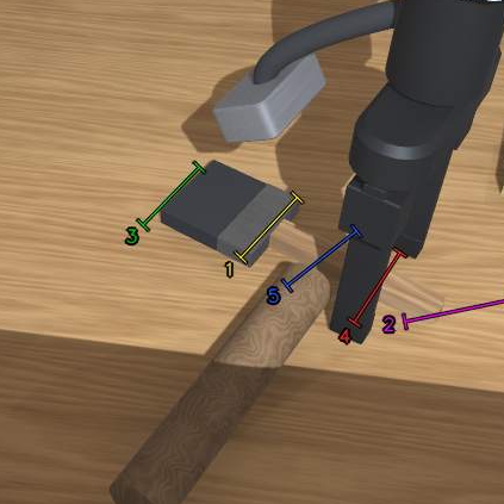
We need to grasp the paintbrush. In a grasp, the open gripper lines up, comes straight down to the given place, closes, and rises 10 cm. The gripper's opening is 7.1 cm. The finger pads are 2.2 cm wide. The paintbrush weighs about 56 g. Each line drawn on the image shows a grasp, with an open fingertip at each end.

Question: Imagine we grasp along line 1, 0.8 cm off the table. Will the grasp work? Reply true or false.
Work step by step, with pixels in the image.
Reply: Open fingertips: [240, 257] and [297, 197]
Way in: clear.
The fingers overlap it by 0.5 cm from their tips.
Width at the pads: 6.4 cm
Once gripped, the pads press on it head-on.
Weight: about 56 g
Center of mass: [272, 230], 0.3 cm horizontally from the middle of where it's gripped
The pads can hold that.
Answer: true
